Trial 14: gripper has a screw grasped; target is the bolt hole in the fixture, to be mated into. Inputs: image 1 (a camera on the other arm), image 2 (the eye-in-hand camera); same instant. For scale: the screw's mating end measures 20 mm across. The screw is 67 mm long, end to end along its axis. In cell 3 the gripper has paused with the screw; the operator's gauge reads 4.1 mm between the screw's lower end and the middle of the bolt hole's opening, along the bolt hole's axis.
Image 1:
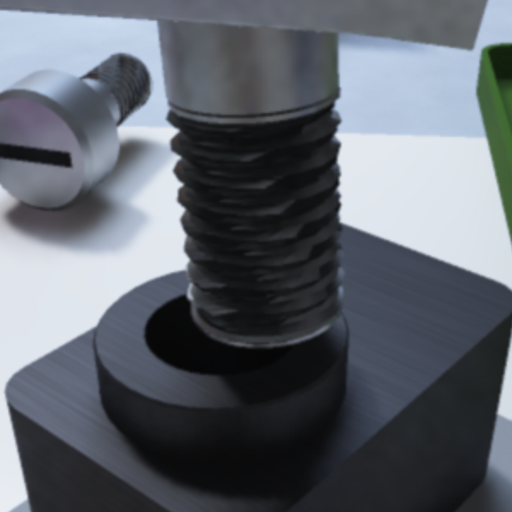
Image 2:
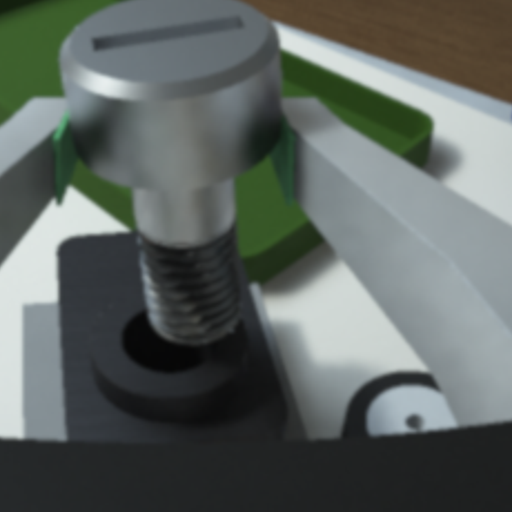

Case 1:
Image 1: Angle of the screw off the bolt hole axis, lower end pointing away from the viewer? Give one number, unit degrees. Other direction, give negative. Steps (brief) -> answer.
If it were straight, the screw would be seen about 57° from end-on
It's seen about 60° from end-on
Its top leans 60 - 57 = 3° away from the viewer, so its lower end points toward the viewer
Answer: -3

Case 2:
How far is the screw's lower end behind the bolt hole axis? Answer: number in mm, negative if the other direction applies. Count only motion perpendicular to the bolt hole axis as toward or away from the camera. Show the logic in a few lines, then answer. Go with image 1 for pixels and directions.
Image 1: lower end at (267, 310), bolt hole at (221, 328)
Image 2: lower end at (195, 314), bolt hole at (169, 337)
Let g be the gap along the axis, d the offset away from image 1's camera, and s the offset to the right in image 1
s ≈ 6.0 mm
In image 1 it looks 2.1 mm out along the axis: 0.83 g + 0.56 d - 0.02 s = 2.1
In image 2 it looks 5.5 mm across the axis (right is positive): -0.76 d + 0.64 s = 5.5
Solving: g = 4.1 mm, d = -2.2 mm
Answer: -2.2

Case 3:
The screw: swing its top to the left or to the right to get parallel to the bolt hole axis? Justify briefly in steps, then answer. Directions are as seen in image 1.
Lower end at (267, 310)
30 mm back along its center line: (251, 74)
If it were straight, that would be at (265, 79)
The difference has a component of 13.9 px to the left
At about 9.12 px/mm, that's 13.9 / 9.12 = 1.5 mm
Its top leans asin(1.5 / 30) = 3° that way, so its lower end points to the right
Answer: right

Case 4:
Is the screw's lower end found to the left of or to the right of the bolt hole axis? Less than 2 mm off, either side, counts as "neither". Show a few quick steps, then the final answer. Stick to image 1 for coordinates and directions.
Lower end at (267, 310), bolt hole at (221, 328)
Gap along the axis ≈ 4.1 mm
Pushed straight in, it lands at (267, 337)
Its miss has a component of 45.5 px to the right
Scale that way ≈ 7.6 px/mm
Offset = 45.5 / 7.6 = 6.0 mm
Answer: right
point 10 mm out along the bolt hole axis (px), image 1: (219, 262)
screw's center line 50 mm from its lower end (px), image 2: (176, 117)
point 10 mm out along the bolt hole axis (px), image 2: (169, 305)
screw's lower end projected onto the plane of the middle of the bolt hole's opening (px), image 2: (195, 327)
